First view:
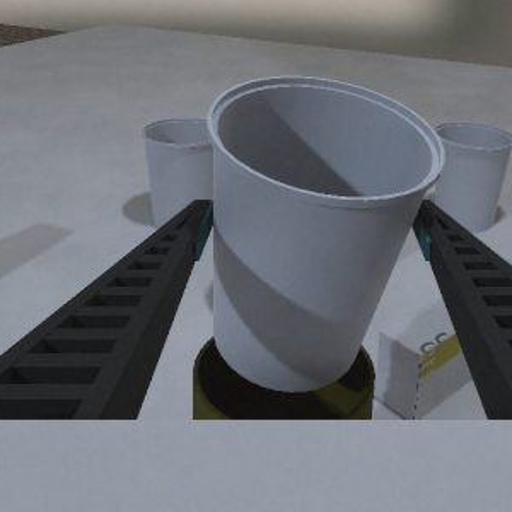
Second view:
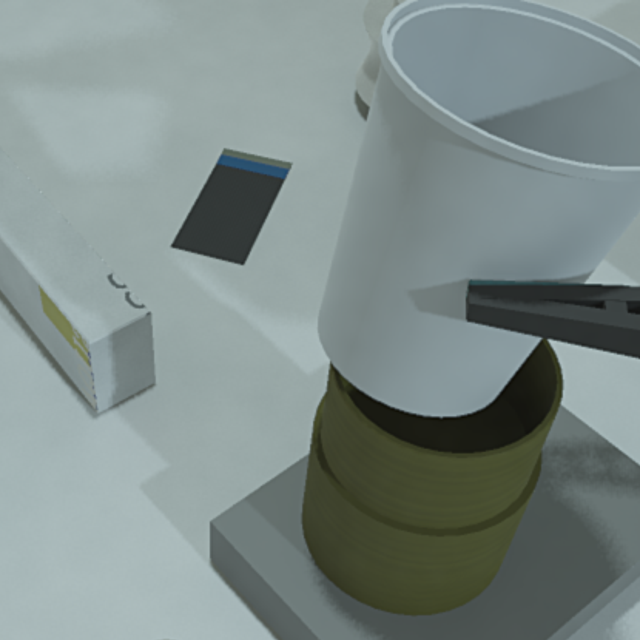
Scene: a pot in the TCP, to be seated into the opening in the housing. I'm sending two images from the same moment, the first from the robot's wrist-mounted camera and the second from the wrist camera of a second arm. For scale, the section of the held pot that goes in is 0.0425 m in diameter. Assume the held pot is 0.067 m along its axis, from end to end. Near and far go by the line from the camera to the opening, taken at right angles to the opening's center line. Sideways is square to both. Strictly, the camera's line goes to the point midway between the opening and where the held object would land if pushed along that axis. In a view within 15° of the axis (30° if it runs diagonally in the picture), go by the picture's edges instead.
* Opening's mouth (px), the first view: [284, 366]
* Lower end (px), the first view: [286, 328]
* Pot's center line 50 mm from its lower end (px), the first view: [315, 187]
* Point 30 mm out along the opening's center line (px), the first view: [288, 270]
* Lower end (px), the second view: [411, 343]
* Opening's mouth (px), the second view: [445, 365]
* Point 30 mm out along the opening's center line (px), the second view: [471, 270]
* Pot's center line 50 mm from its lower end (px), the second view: [502, 154]
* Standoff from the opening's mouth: 6.1 mm
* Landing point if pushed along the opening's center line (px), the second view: [407, 361]
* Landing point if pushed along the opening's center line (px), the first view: [286, 347]
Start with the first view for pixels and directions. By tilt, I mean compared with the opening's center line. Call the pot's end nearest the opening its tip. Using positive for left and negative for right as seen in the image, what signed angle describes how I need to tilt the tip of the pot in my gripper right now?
-7°
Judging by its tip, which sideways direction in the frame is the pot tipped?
Left
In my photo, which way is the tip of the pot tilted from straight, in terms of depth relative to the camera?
Away from the camera
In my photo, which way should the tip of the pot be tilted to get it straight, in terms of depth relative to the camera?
Toward the camera
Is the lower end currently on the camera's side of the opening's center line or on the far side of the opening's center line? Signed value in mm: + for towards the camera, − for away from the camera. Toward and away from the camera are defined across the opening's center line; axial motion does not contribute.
-8.5
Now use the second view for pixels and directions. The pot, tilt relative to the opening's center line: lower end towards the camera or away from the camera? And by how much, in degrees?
Towards, 9 deg
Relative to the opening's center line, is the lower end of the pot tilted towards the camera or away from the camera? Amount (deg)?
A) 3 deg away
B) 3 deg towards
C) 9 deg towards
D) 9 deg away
C
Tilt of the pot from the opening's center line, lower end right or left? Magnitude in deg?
Left, 10 deg
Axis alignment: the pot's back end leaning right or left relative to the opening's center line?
Right
